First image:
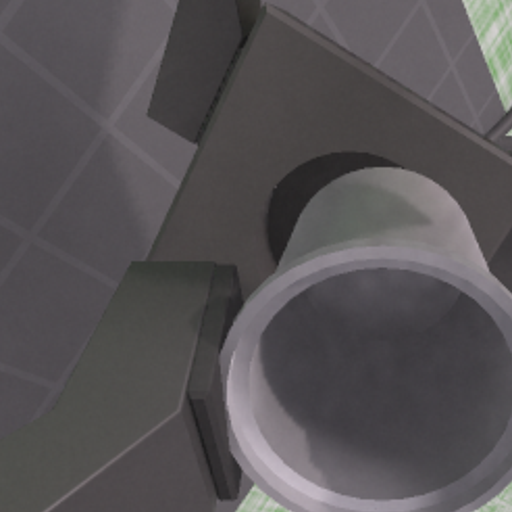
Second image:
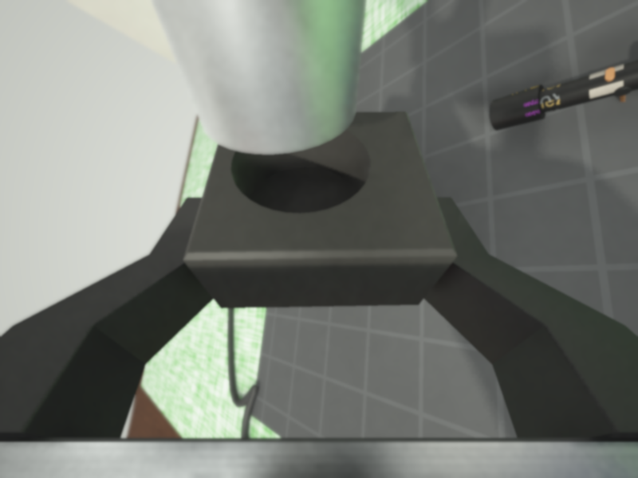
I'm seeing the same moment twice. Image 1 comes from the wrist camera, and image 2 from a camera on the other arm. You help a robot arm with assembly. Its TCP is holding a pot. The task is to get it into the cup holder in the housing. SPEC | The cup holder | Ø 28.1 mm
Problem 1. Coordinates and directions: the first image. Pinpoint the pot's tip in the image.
[382, 260]
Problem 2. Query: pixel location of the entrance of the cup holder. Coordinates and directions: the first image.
[351, 252]
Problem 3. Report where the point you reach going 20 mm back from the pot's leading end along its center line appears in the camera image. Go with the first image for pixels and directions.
[382, 328]
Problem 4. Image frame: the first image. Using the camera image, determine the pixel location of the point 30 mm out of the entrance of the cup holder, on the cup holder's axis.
[342, 323]
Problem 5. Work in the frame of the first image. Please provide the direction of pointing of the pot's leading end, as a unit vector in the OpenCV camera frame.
[0.00, -0.48, 0.88]
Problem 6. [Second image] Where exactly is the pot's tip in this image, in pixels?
[279, 109]
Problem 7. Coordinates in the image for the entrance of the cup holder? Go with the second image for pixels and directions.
[301, 160]
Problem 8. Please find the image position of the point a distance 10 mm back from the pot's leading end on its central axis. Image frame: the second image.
[268, 32]
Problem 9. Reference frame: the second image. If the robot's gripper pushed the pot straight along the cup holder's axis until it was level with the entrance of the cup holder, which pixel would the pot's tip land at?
[287, 174]
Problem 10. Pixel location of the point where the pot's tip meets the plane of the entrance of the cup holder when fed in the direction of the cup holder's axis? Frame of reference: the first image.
[382, 235]
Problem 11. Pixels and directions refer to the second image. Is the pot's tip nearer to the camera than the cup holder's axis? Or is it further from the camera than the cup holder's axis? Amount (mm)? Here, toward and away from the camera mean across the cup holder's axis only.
4.0 mm nearer
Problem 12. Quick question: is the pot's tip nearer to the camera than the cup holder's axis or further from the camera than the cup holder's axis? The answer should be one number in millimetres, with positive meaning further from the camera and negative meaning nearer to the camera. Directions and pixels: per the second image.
-4.0
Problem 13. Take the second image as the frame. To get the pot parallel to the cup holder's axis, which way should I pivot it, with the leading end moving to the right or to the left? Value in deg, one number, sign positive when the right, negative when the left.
-1
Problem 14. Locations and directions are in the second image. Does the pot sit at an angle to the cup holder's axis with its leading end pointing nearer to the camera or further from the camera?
Nearer
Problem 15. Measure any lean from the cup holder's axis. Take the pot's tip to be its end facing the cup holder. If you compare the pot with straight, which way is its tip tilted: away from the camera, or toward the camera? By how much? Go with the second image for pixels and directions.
Toward the camera, 5 degrees
